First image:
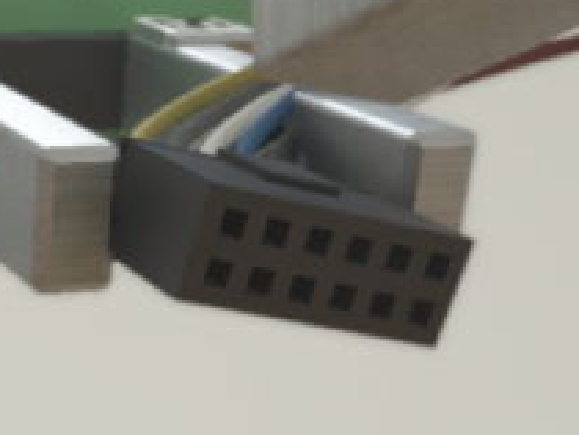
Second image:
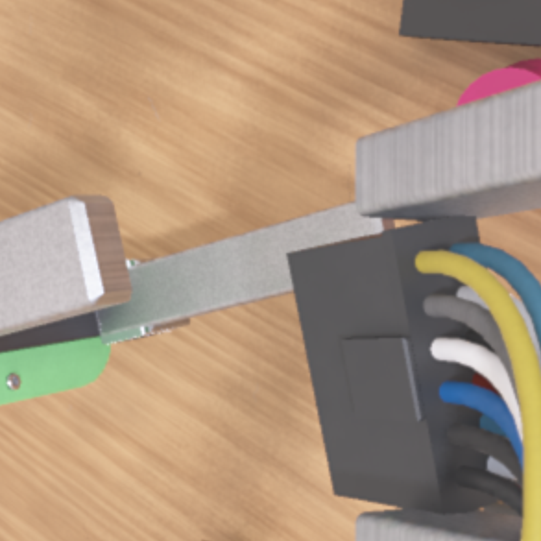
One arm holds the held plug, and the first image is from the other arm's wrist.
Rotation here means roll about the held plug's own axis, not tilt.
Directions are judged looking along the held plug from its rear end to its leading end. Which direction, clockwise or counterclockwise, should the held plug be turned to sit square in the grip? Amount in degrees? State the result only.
Clockwise, 13 deg
